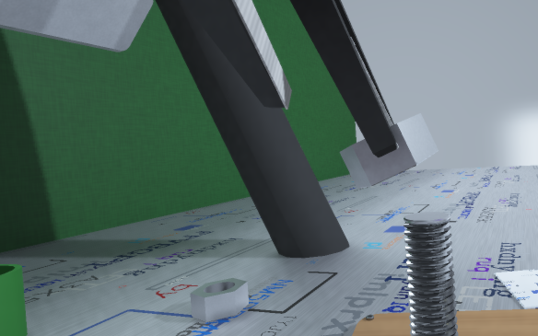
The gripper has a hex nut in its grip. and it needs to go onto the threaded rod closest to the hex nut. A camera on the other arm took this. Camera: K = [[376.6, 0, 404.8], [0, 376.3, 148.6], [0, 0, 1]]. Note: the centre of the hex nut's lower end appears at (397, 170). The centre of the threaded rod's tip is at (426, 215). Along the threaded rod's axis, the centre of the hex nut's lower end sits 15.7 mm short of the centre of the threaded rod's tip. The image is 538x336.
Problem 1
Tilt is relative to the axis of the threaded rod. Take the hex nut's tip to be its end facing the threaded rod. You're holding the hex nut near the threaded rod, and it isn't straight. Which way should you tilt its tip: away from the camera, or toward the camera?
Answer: toward
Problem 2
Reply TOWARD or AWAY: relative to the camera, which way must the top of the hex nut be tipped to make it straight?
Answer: AWAY
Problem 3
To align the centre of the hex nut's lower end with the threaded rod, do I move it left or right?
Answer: right
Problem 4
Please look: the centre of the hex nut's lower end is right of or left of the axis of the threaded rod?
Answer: left
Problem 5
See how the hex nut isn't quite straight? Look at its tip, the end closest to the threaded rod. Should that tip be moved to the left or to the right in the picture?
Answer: Left
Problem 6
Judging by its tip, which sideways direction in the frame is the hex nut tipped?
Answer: Right
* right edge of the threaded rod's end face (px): (448, 214)
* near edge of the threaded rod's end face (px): (427, 220)
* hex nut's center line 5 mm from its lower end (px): (391, 156)
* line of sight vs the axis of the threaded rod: 79°
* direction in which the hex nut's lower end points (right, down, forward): [0.43, 0.90, 0.05]
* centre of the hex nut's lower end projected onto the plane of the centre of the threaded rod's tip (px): (400, 217)
